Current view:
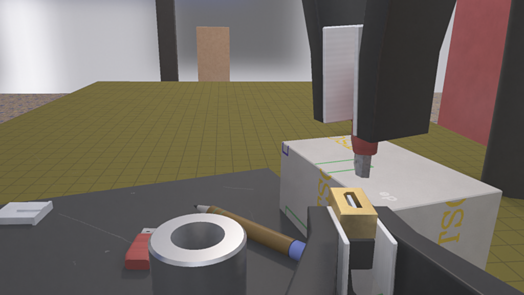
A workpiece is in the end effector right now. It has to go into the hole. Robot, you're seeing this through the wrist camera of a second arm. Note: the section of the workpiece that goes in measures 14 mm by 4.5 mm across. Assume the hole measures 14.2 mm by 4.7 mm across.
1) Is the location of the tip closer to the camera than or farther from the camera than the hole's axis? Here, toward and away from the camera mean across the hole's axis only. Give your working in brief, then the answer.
Tip at [360, 169], hole at [351, 199]
Gap along the axis ≈ 13.7 mm
Pushed straight in, it lands at [357, 203]
Its miss has a component of 3.8 px closer to the camera
Scale that way ≈ 1.13 px/mm
Offset = 3.8 / 1.13 = 3.4 mm
=> closer
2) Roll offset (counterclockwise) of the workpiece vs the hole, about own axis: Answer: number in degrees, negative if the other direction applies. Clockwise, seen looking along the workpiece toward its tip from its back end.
-9
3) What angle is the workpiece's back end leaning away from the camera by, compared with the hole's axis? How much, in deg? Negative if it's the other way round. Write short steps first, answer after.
Tip at [360, 169]
10 mm back along its center line: [363, 143]
If it were straight, that would be at [363, 143]
The difference has a component of 0.6 px closer to the camera
At about 0.8 px/mm, that's 0.6 / 0.8 = 0.7 mm
Its back end leans asin(0.7 / 10) = 4° that way, so its tip points farther from the camera
=> -4
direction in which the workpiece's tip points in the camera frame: [0.00, 0.93, 0.37]
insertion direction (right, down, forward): [0.00, 0.95, 0.30]
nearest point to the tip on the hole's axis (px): [354, 165]
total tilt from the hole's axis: 4 degrees
